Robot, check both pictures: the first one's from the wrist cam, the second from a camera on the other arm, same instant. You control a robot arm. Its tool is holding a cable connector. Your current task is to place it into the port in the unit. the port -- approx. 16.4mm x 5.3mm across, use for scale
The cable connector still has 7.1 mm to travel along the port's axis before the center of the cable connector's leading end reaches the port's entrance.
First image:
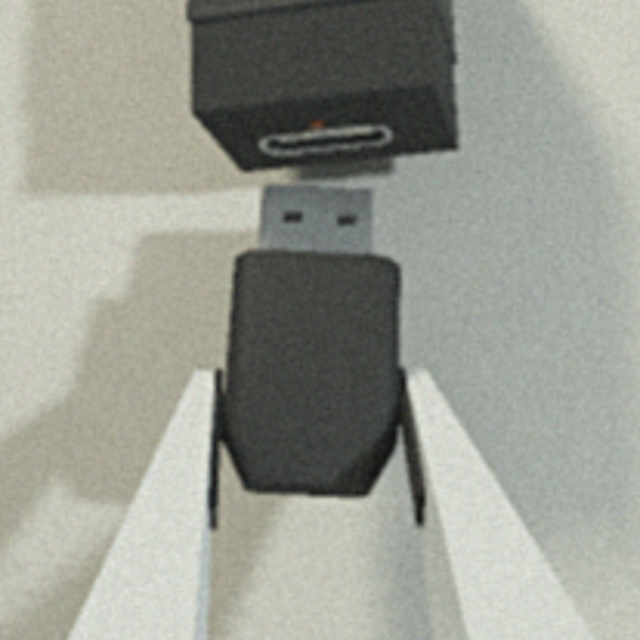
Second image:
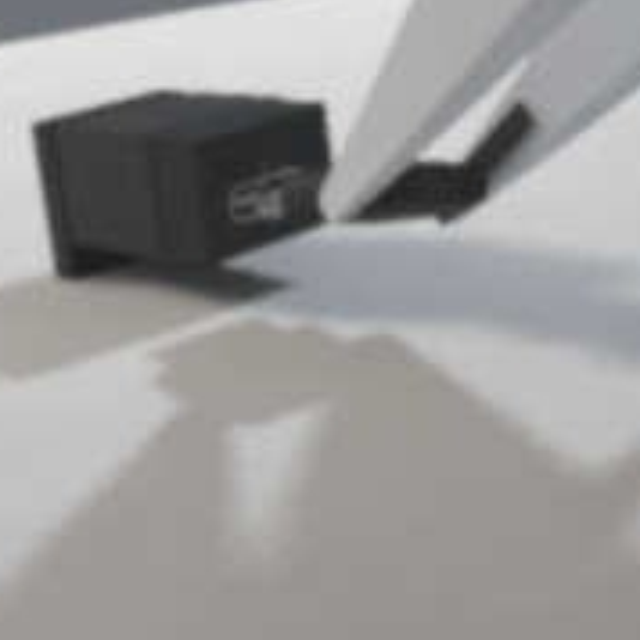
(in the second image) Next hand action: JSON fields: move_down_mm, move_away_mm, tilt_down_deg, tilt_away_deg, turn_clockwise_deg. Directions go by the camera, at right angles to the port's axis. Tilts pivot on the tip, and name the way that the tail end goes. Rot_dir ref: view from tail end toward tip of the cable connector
{"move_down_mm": -1.4, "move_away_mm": 0.7, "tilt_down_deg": 10, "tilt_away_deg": 5, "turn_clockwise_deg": -15}
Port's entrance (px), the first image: [325, 140]
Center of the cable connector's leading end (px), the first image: [320, 194]
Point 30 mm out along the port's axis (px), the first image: [331, 363]
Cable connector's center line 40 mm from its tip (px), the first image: [306, 489]
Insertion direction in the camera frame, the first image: [-0.01, -0.96, 0.29]
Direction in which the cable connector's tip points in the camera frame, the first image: [0.06, -0.89, 0.45]
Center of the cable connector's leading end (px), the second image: [290, 205]
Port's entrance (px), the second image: [267, 194]
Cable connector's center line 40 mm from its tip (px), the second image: [453, 183]
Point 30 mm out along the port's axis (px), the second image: [389, 210]
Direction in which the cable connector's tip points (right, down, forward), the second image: [-0.49, 0.13, 0.86]
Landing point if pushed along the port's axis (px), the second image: [263, 202]
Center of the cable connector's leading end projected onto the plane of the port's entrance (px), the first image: [319, 144]
